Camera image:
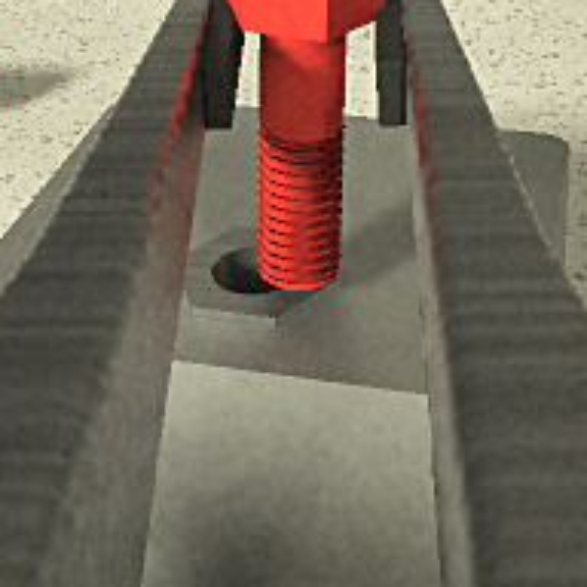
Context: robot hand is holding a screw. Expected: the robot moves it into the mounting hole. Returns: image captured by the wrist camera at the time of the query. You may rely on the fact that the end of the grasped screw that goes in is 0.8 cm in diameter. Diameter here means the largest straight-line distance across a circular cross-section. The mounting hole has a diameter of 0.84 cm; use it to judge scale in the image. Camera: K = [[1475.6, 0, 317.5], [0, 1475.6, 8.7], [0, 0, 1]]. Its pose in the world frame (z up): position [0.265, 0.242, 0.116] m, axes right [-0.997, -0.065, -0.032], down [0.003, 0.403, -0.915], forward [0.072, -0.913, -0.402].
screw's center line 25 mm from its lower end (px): (303, 29)
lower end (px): (298, 268)
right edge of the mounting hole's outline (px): (297, 267)
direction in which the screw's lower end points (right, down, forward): [-0.02, 0.92, 0.40]
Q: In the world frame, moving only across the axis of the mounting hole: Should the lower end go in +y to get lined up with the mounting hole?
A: no
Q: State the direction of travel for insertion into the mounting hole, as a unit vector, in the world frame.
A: [0.00, 0.00, -1.00]
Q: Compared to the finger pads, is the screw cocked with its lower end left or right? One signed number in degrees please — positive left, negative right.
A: 3.0
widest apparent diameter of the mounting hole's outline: 86 px
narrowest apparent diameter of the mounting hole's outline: 48 px
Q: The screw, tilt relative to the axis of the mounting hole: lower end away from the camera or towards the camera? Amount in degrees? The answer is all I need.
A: away, 0.2°
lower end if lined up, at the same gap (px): (253, 251)
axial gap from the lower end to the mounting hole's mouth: 2.1 mm
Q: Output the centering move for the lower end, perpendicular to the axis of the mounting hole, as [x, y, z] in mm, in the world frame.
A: [4.6, -2.8, 0.0]
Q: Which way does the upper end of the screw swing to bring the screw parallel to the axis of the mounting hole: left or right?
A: left
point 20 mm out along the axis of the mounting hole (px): (243, 86)
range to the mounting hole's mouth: 14.6 cm
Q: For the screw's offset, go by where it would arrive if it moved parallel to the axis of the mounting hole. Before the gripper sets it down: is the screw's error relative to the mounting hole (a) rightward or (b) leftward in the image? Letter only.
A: a
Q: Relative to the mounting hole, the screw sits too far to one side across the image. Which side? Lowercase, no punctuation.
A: right
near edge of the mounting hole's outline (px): (255, 294)
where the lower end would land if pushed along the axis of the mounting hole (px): (299, 286)
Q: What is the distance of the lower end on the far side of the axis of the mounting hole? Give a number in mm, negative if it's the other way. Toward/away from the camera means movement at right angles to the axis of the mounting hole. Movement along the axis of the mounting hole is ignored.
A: -3.3
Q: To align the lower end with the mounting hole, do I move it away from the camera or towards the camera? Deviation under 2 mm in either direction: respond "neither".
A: away
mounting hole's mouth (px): (254, 269)
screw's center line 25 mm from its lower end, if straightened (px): (288, 29)
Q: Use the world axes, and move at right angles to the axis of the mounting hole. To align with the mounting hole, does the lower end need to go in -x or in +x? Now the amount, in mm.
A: +x, 4.6 mm
